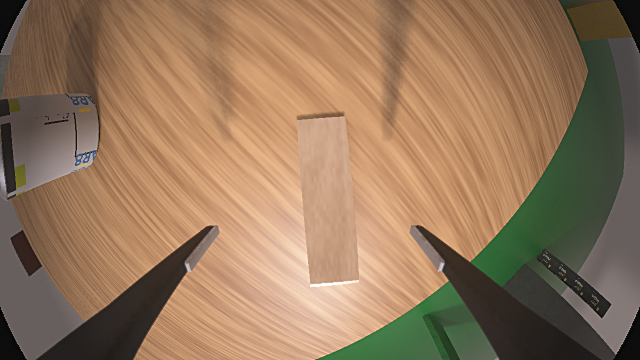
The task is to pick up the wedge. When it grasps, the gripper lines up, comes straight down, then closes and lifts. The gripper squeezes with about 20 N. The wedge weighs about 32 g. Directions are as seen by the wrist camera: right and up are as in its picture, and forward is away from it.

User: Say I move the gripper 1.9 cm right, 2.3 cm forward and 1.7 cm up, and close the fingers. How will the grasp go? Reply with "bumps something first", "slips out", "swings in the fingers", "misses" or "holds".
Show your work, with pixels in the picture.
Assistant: Open fingertips: [268, 191] and [424, 190]
Their height above the table: 2.1 cm
Way in: clear.
Between the pads: nothing. They close 0.2 cm short of it.
Answer: misses

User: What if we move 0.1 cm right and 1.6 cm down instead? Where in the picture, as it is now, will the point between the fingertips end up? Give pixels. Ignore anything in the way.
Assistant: [318, 265]

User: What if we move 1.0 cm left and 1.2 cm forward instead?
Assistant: [295, 226]

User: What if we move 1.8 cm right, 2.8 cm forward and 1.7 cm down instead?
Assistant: [347, 248]

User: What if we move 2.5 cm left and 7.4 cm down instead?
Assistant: [272, 351]
